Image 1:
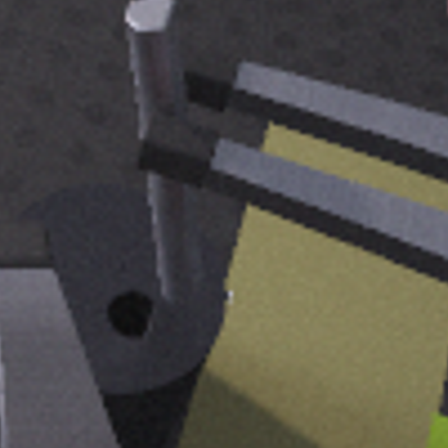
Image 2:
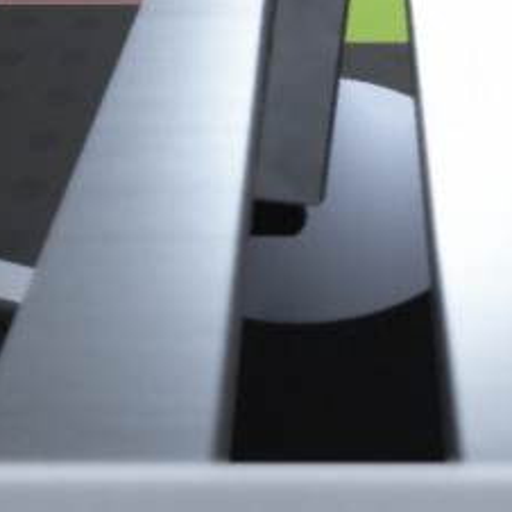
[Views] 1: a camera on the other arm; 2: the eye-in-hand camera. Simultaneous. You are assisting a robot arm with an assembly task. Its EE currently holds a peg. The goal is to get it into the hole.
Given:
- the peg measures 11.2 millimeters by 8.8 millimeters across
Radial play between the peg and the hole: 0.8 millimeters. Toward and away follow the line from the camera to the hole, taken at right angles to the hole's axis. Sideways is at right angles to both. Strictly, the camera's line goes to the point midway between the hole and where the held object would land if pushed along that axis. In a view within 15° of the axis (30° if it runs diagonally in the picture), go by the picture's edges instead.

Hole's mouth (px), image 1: x=134, y=314
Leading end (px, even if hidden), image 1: x=185, y=289
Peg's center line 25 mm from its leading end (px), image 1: x=178, y=217
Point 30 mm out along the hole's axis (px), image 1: x=155, y=252
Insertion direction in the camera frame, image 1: [-0.04, 0.49, 0.87]
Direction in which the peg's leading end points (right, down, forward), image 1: [0.20, 0.65, 0.73]
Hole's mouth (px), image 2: x=262, y=216
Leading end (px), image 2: x=286, y=195
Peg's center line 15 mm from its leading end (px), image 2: x=298, y=92
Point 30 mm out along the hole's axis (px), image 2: x=258, y=47
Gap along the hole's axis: 12 mm
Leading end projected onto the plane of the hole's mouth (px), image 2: x=287, y=260
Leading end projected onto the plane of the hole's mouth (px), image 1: x=176, y=312
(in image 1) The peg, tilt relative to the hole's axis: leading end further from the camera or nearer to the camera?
Nearer
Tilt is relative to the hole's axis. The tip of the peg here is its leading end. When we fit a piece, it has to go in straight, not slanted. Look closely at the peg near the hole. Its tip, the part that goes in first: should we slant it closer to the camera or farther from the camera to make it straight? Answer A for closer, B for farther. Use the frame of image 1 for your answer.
B
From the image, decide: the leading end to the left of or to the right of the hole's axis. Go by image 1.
Right
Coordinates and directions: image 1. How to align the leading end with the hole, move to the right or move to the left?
Left
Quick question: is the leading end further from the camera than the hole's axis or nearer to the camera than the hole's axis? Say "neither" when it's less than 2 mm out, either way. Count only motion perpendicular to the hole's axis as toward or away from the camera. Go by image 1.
Further
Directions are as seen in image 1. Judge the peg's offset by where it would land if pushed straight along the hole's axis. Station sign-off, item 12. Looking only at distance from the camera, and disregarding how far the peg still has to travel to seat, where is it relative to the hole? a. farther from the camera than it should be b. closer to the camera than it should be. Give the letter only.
a
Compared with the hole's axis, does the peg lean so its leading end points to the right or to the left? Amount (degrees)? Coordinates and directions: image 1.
17° right
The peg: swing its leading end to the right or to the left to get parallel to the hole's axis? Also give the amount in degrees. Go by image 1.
17° left
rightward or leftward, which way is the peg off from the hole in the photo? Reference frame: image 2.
rightward
